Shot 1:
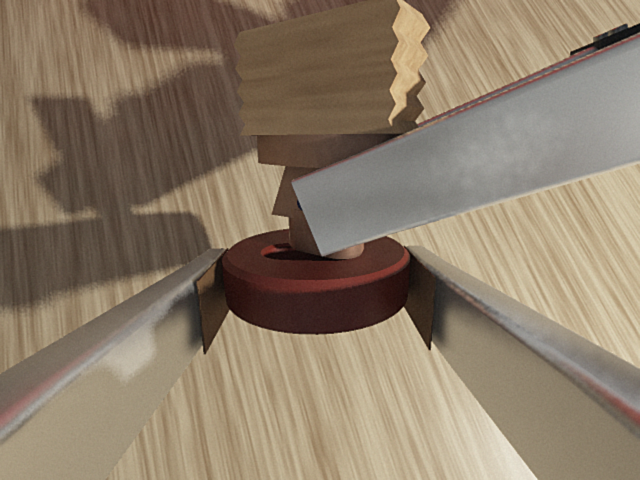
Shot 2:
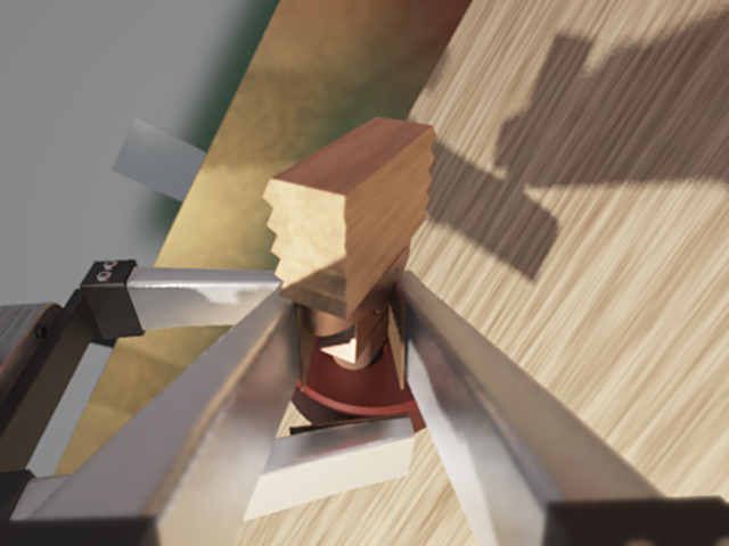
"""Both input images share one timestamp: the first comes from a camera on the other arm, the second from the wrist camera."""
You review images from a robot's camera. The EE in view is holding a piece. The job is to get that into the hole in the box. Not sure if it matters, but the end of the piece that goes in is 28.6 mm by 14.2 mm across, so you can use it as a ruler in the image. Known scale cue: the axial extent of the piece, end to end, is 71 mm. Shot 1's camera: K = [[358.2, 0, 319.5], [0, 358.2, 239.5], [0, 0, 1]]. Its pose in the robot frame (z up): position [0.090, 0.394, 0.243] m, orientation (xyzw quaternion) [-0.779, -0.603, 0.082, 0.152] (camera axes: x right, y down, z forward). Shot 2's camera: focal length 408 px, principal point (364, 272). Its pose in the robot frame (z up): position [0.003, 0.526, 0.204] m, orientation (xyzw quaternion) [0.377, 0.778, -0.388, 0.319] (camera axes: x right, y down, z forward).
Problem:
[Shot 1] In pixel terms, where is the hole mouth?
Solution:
(309, 251)
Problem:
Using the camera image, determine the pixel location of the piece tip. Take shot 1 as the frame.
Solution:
(325, 249)
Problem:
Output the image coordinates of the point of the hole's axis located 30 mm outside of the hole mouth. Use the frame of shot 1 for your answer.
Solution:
(307, 164)
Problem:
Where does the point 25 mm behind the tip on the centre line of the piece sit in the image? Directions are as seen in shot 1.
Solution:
(324, 178)
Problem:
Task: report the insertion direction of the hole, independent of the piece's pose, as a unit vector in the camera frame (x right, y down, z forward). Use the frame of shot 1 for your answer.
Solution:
[0.02, 0.96, 0.27]
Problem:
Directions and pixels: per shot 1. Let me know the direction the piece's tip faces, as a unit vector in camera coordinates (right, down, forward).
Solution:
[0.01, 0.96, 0.28]
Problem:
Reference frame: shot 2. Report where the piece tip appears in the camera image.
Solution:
(362, 341)
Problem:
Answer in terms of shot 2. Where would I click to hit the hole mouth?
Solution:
(357, 331)
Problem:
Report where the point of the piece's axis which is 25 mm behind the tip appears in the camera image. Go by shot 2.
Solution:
(363, 287)
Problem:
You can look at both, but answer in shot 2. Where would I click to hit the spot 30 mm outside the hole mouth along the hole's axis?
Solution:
(357, 265)
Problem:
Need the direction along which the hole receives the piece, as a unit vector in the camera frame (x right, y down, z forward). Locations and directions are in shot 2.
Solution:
[-0.01, 0.81, 0.59]
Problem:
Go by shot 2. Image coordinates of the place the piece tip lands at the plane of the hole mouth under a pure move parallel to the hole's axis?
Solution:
(362, 342)
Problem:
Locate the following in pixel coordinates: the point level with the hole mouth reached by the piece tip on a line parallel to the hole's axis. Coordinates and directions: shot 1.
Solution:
(325, 249)
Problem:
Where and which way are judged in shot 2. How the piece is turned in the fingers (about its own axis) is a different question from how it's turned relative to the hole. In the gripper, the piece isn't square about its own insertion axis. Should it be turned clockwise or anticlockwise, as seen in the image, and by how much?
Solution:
anticlockwise, 29°
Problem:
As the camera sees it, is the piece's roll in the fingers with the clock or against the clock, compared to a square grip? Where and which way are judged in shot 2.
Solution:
with the clock
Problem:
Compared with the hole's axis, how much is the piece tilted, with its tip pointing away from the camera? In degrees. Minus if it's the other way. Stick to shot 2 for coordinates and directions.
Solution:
0
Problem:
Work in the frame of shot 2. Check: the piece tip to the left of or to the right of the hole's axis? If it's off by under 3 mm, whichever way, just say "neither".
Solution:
neither
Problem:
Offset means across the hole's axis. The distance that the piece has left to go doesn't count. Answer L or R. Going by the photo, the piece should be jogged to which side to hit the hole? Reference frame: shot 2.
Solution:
L
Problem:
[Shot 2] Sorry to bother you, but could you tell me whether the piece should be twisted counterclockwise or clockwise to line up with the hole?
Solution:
Counterclockwise
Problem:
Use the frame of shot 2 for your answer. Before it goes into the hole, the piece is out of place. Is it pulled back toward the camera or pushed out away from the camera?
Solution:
Pulled back
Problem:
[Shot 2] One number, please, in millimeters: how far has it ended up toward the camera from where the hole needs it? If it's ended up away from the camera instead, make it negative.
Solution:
+5.3 mm
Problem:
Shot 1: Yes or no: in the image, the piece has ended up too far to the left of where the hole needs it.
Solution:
No
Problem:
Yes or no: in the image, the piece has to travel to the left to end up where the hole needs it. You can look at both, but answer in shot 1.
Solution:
Yes
